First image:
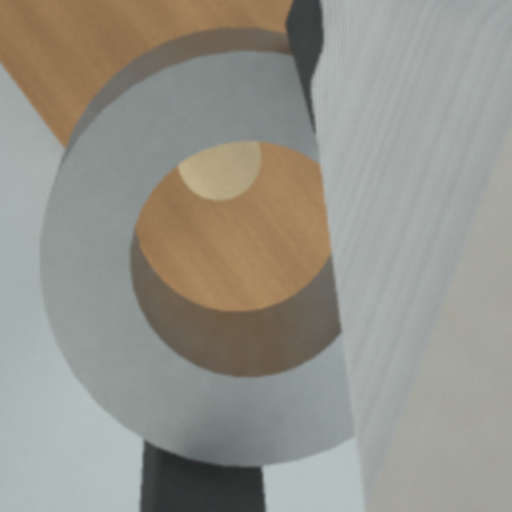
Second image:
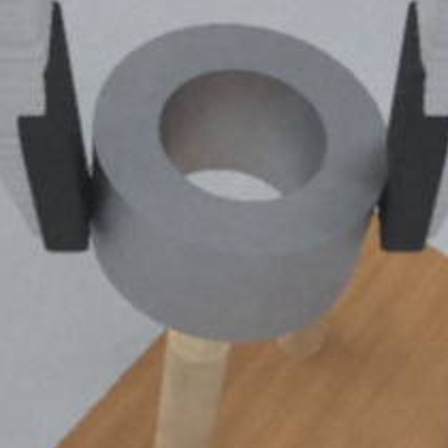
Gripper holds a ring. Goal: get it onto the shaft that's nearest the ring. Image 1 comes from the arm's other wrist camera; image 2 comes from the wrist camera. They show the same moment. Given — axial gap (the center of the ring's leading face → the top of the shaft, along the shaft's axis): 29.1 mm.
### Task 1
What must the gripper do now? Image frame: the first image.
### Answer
It's lined up and straight, so push it straight on.
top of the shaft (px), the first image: (219, 158)
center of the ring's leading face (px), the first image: (237, 208)
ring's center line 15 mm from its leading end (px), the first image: (245, 245)
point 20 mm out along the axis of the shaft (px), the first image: (227, 197)
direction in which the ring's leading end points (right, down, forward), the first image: [-0.02, -0.03, 1.00]
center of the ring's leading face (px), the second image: (225, 230)
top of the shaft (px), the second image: (199, 336)
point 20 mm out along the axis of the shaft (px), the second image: (211, 265)
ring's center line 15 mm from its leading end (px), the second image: (238, 159)
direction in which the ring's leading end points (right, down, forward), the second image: [-0.13, 0.43, 0.89]
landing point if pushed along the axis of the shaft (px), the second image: (206, 338)
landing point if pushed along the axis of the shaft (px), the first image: (224, 150)

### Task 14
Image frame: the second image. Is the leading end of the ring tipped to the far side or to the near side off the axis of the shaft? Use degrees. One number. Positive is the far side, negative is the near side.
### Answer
-0.5
